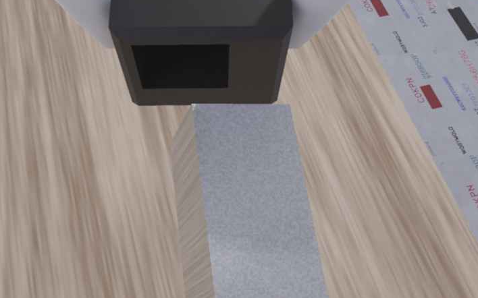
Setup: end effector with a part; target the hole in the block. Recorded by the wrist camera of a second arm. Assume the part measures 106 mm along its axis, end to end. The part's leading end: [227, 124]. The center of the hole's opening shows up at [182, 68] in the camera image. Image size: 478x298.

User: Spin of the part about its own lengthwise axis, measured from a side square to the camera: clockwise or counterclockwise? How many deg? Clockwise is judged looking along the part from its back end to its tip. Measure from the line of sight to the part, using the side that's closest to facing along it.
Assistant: Clockwise, 20°
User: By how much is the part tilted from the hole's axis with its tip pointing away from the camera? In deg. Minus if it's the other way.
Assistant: 0
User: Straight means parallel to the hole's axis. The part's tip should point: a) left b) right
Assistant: b
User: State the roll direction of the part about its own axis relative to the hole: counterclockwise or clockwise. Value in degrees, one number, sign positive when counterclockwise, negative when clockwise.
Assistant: -16
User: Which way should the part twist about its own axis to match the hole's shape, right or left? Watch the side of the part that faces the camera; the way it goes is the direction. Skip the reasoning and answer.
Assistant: Left
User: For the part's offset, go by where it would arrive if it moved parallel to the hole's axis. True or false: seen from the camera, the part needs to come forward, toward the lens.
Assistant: False
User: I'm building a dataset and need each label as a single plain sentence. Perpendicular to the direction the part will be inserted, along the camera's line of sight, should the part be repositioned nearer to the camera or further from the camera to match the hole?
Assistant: It should be repositioned further from the camera.
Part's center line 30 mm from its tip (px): [244, 245]
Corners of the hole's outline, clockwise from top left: [130, 45], [229, 44], [228, 88], [142, 88]
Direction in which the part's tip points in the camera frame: [-0.12, -0.90, 0.42]
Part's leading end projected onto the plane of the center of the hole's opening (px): [225, 56]
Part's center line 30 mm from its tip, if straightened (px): [229, 245]
